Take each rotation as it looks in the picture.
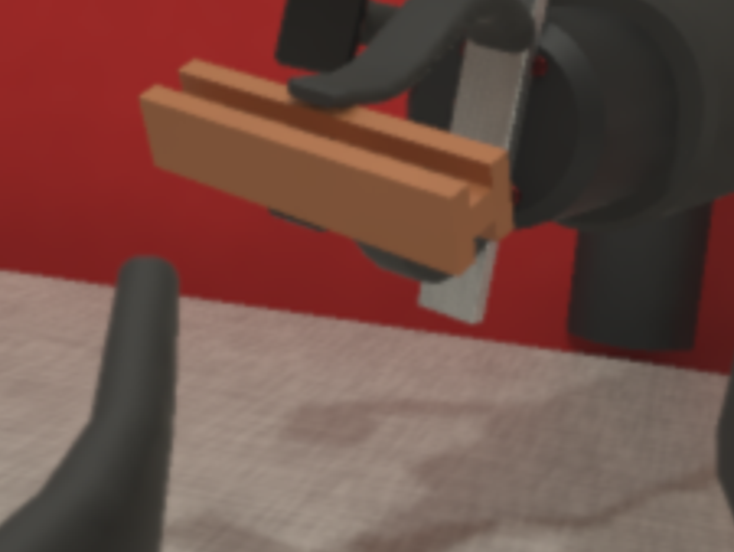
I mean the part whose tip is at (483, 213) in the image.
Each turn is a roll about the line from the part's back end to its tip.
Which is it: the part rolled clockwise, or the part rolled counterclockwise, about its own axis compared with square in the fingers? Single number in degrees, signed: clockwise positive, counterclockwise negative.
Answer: -25
